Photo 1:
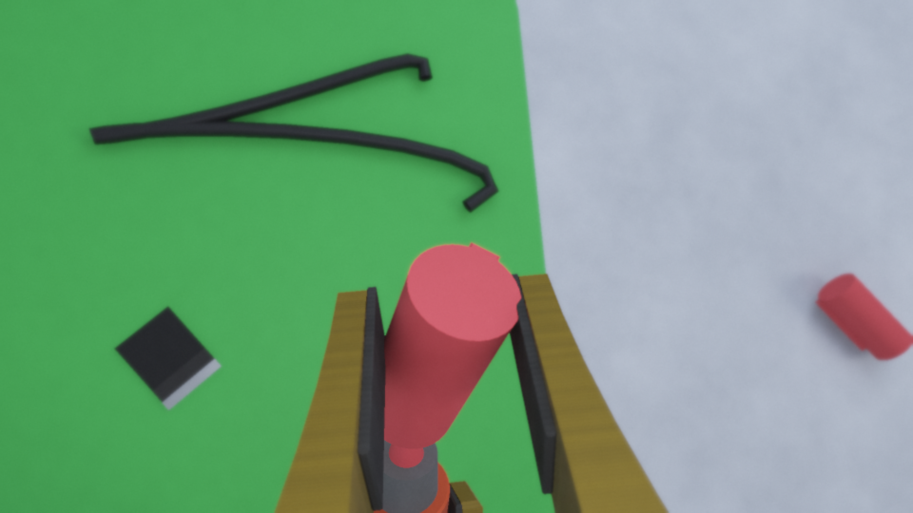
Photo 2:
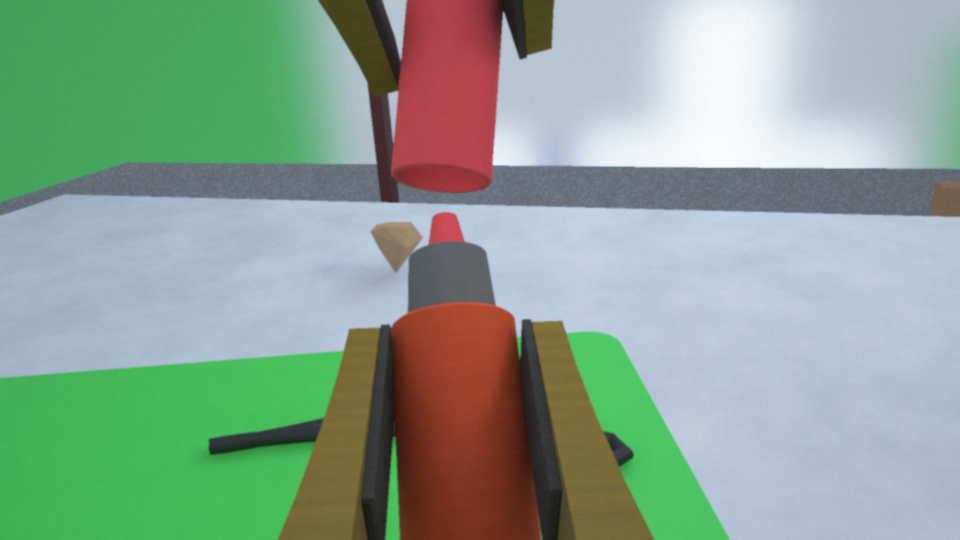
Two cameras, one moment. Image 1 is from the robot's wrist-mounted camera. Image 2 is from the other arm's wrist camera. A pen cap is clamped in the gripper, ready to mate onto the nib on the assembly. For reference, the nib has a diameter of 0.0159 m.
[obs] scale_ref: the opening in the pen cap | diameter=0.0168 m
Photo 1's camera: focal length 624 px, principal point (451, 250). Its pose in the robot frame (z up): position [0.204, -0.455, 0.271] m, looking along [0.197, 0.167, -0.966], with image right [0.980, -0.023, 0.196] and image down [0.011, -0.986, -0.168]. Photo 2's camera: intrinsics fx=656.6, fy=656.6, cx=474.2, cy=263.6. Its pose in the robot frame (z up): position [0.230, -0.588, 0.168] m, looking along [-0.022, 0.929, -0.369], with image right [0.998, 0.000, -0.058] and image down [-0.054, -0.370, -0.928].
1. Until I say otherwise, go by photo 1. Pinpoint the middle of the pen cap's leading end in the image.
(408, 404)
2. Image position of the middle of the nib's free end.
(407, 428)
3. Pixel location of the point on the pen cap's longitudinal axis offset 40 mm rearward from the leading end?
(463, 293)
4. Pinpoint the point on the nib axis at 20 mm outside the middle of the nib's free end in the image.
(411, 364)
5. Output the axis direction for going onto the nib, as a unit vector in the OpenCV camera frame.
[-0.07, 0.81, 0.58]
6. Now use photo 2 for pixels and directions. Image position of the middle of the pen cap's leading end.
(441, 180)
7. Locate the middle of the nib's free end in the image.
(444, 217)
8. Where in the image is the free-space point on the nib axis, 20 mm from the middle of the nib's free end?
(437, 129)
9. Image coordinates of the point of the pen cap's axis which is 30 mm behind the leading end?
(452, 34)
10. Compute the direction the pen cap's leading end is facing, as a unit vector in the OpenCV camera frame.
[-0.07, 0.99, -0.14]
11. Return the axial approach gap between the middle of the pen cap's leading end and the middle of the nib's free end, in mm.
8.1 mm
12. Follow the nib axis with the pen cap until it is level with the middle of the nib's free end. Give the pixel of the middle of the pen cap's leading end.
(444, 217)
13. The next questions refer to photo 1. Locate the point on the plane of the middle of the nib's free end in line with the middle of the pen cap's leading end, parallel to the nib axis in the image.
(407, 429)
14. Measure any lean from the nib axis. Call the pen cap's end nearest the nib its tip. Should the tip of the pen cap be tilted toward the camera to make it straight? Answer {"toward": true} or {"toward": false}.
{"toward": true}
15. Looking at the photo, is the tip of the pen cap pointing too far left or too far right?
It's pointing too far left.
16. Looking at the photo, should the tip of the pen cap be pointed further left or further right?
It should be pointed further right.
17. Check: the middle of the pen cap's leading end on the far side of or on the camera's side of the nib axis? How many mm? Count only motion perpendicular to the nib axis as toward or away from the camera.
Camera's side, 0.2 mm
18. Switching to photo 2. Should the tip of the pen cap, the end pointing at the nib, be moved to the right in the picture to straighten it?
Yes
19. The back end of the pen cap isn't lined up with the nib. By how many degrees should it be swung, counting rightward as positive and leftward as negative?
-8.8°
